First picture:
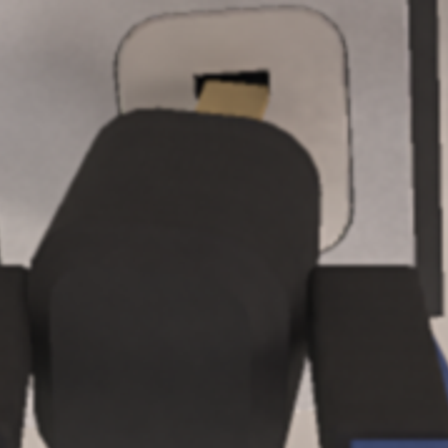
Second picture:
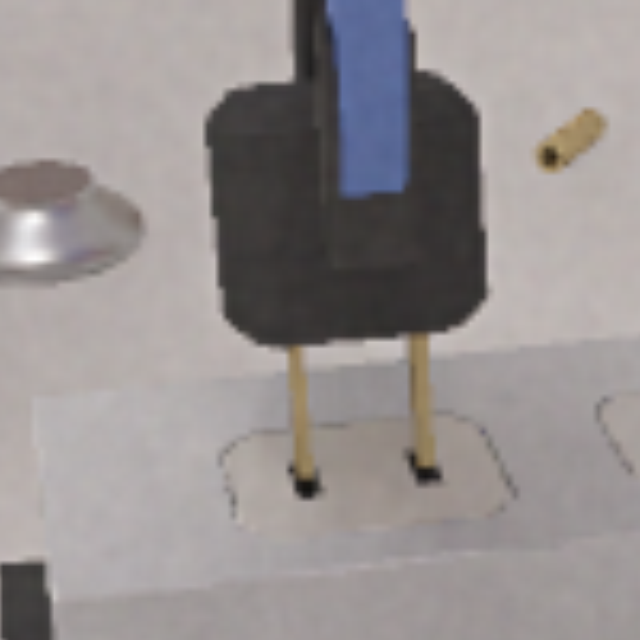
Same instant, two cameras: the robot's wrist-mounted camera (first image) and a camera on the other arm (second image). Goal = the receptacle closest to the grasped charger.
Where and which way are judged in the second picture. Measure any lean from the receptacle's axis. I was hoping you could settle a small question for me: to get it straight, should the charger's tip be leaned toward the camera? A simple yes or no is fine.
No
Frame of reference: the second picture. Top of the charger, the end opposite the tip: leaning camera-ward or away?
Away
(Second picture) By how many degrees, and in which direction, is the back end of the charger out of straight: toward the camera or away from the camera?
12°, away from the camera
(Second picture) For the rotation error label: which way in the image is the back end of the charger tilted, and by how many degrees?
Left, 3°
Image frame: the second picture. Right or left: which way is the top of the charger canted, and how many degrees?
Left, 3 degrees
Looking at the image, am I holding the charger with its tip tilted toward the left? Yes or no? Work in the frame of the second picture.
No
